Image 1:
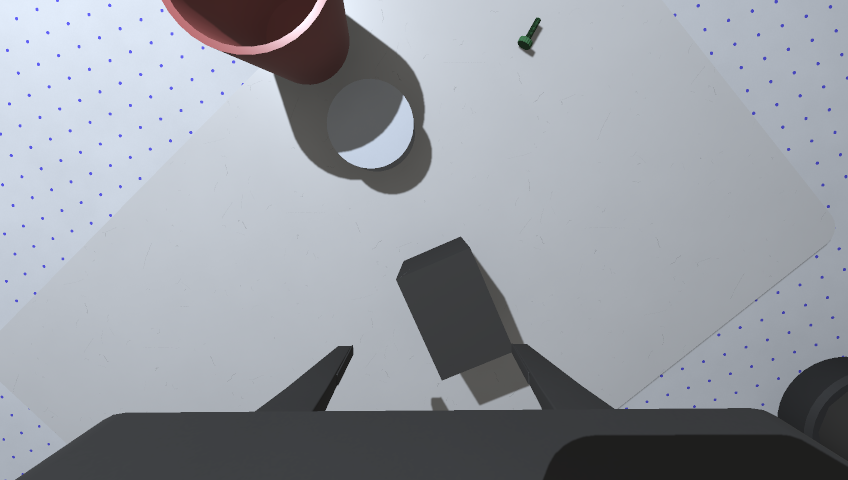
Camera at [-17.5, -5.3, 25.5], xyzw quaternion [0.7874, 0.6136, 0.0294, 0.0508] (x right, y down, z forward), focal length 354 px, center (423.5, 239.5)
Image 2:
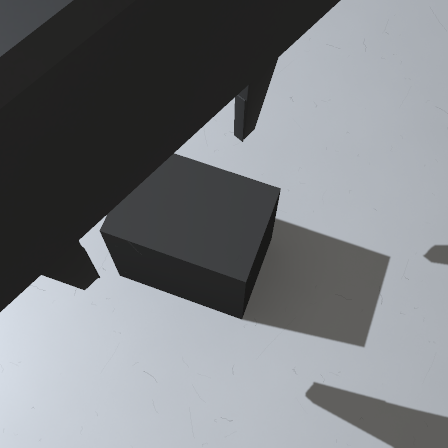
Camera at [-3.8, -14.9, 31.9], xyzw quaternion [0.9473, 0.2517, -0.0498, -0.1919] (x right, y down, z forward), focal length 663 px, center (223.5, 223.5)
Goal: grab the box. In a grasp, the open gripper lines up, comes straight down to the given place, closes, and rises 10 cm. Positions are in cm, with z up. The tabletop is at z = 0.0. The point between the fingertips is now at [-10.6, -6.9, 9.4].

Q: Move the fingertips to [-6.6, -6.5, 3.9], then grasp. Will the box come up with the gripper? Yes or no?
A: No

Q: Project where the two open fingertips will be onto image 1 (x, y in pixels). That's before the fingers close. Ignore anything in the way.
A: [394, 368] and [511, 367]
